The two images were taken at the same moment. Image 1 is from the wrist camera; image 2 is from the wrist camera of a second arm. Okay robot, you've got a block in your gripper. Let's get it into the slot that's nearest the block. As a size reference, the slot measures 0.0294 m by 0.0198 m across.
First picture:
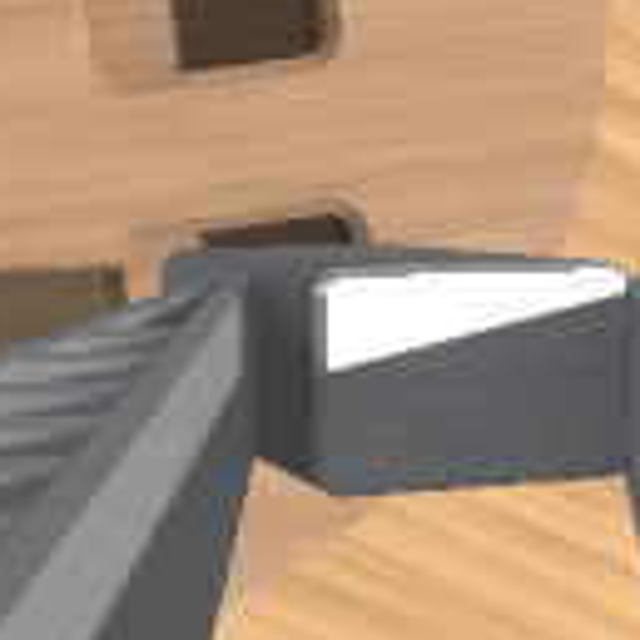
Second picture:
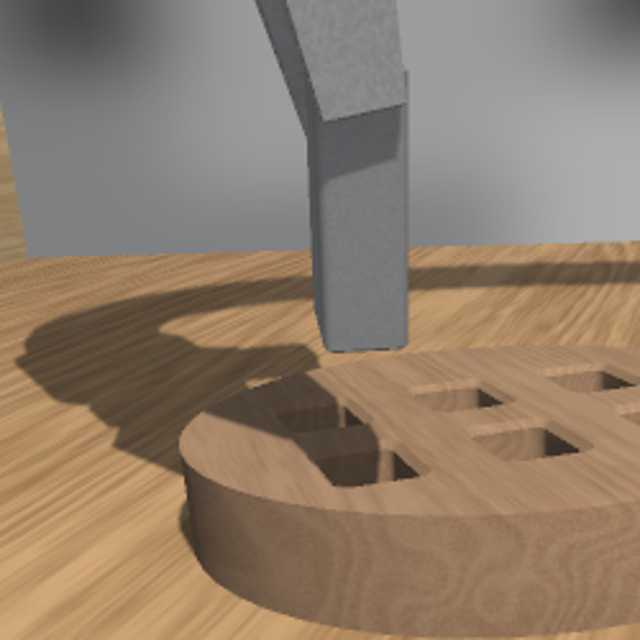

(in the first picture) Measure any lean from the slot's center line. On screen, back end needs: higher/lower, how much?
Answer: Lower, 2°

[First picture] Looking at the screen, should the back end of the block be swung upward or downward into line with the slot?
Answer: downward

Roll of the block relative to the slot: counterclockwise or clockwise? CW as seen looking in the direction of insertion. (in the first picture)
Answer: Clockwise

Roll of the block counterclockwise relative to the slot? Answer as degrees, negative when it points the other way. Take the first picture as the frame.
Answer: -8

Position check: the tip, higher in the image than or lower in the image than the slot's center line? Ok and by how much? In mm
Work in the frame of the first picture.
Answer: 0.7 mm higher

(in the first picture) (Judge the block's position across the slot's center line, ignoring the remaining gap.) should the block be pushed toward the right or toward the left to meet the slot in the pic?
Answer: toward the left

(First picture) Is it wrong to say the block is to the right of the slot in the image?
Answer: No

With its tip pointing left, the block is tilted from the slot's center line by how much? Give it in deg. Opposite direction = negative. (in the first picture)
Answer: 12
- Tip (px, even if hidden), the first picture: (286, 328)
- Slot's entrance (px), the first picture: (246, 306)
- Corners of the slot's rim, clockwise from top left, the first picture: (117, 245), (351, 211), (372, 365), (139, 403)
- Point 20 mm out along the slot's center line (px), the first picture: (256, 323)
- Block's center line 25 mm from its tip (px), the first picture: (358, 346)
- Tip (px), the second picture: (359, 328)
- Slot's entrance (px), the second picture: (366, 462)
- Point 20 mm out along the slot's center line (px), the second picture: (359, 377)
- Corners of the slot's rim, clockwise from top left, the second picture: (311, 451), (390, 440), (426, 473), (339, 486)
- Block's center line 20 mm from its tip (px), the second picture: (357, 238)
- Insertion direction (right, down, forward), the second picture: [0.06, 0.93, 0.36]
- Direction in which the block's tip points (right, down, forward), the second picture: [-0.01, 0.85, 0.53]
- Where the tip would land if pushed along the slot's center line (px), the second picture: (370, 464)
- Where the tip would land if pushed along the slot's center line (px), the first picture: (265, 300)
